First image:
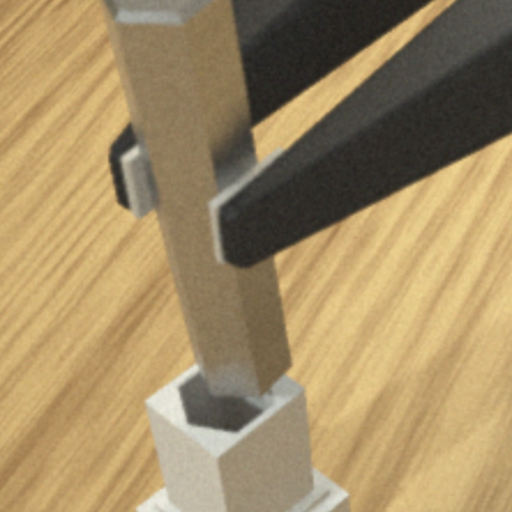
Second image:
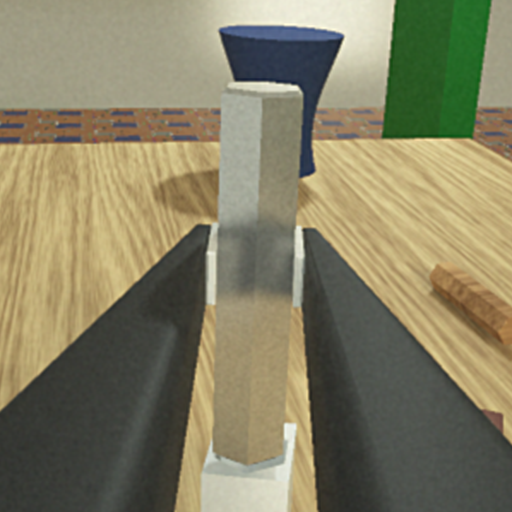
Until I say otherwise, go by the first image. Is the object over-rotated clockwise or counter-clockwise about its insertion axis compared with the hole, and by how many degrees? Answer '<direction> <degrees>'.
counter-clockwise 7

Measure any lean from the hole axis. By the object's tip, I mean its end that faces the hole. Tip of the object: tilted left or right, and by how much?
Right by 3°

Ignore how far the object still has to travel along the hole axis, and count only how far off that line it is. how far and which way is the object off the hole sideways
3.8 mm right

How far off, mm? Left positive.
-3.8 mm

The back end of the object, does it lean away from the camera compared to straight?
No

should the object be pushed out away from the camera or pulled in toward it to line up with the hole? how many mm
pulled in toward the camera, 2.5 mm

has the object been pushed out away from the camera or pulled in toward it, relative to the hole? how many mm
pushed out away from the camera, 2.5 mm

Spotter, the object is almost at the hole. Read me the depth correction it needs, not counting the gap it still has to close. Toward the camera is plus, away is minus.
+2.5 mm
